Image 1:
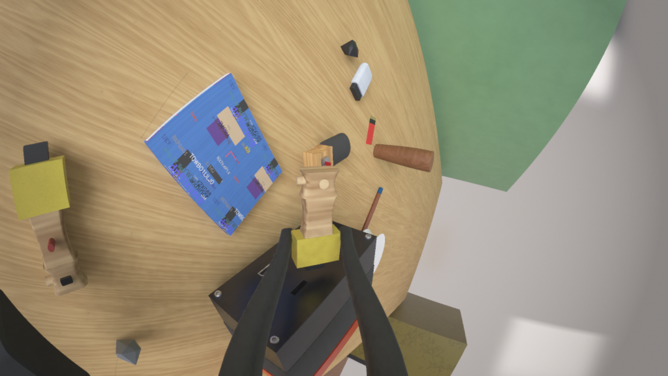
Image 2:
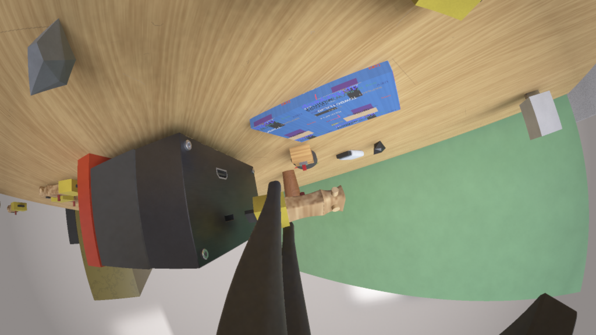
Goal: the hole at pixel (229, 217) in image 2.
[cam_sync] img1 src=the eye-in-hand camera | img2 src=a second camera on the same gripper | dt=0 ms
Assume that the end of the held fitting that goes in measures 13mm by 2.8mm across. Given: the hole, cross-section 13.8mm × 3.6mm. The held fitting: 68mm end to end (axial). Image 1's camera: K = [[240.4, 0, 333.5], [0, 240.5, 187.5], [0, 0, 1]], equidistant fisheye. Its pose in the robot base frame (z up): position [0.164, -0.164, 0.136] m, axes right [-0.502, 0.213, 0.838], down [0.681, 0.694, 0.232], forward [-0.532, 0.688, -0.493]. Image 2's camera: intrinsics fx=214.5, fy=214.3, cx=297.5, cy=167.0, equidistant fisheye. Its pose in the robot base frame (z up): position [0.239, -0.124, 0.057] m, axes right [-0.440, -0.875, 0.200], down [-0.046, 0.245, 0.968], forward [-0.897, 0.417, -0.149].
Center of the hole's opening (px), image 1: [299, 287]
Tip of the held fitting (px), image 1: [314, 268]
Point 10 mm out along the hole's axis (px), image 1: [297, 277]
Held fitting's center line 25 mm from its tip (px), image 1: [316, 236]
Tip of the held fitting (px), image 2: [246, 217]
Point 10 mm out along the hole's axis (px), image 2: [243, 215]
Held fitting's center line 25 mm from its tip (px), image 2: [282, 210]
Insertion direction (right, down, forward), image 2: [-0.97, 0.21, 0.07]
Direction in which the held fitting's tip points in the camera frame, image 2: [-0.98, 0.18, -0.09]
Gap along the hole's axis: 6 mm
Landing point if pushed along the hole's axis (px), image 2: [238, 218]
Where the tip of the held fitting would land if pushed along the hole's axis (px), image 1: [315, 274]

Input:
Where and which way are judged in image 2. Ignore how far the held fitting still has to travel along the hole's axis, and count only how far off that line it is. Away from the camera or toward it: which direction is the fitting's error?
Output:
Away from the camera.

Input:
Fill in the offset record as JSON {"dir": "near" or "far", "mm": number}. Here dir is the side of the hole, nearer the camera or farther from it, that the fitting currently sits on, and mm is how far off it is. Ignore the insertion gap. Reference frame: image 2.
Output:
{"dir": "far", "mm": 15}

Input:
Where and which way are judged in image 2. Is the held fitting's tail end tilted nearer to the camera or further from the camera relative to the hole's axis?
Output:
Further

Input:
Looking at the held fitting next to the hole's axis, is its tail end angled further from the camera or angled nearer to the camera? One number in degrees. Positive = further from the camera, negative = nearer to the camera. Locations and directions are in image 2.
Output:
9

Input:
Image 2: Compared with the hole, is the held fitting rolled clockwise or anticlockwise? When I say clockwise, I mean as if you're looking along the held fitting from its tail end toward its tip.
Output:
Clockwise

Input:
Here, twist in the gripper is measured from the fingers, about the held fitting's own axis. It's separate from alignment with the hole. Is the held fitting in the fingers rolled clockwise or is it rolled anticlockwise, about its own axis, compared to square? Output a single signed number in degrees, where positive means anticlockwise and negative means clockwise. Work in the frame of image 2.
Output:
23
